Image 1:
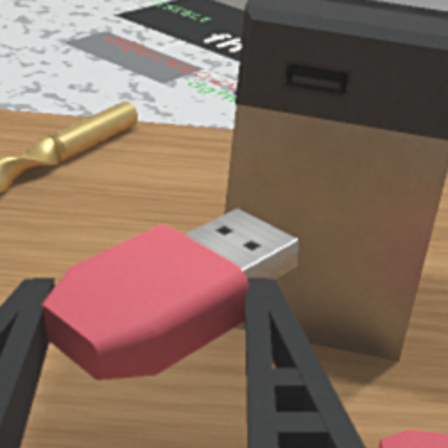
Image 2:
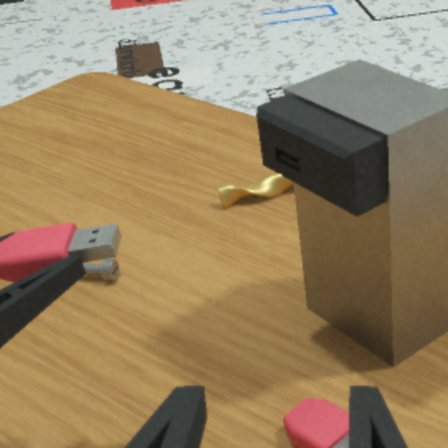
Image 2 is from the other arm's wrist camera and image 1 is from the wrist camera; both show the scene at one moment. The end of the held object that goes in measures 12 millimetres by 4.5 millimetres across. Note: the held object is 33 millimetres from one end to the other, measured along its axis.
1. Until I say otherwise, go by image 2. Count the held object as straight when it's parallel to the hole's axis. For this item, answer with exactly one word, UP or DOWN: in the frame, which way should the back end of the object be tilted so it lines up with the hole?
DOWN
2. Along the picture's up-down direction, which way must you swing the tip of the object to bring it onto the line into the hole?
Upward
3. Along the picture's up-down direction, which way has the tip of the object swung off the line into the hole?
Downward
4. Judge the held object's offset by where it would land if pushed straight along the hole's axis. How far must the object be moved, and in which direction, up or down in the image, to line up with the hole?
1.0 mm up
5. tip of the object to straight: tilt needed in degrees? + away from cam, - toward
+32°
